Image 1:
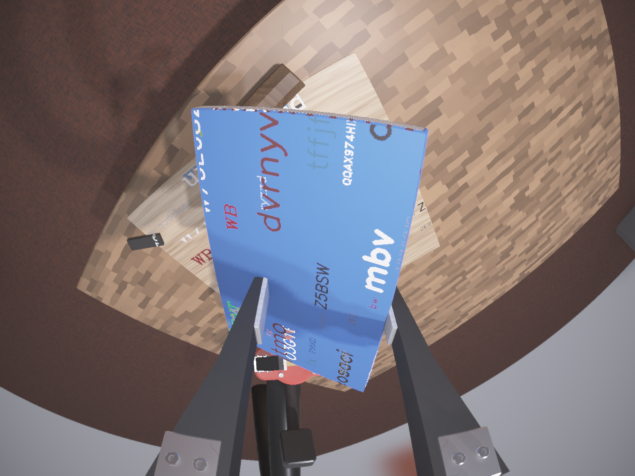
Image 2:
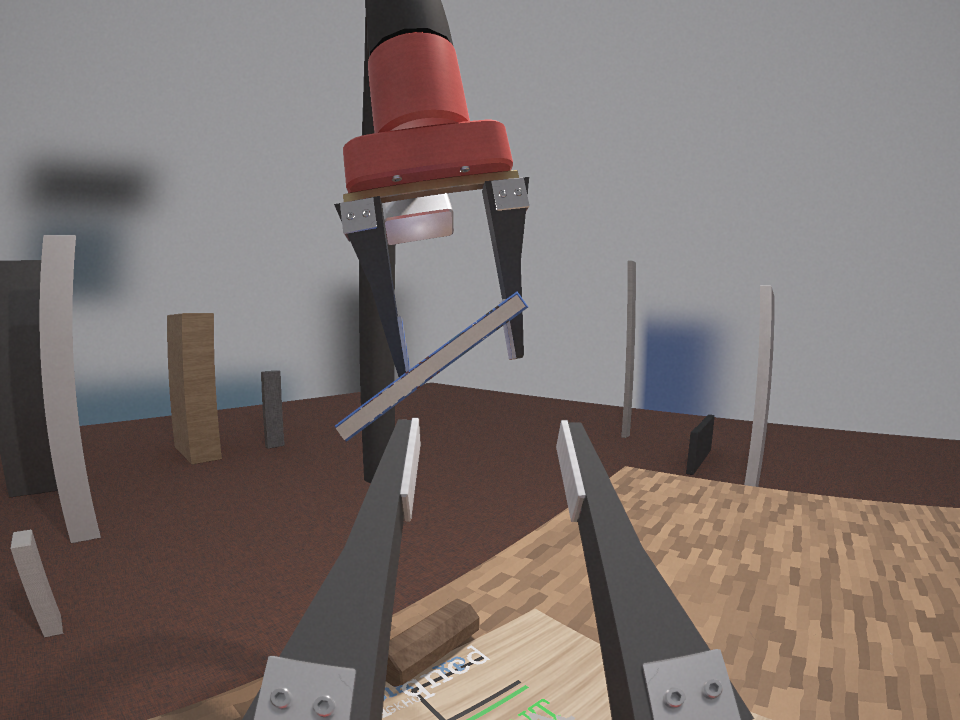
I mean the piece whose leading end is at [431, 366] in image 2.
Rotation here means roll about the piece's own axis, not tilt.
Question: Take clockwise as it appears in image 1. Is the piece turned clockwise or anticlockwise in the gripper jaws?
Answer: clockwise
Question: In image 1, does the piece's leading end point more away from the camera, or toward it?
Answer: away
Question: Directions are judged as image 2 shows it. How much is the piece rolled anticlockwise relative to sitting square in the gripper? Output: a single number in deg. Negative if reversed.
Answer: +27
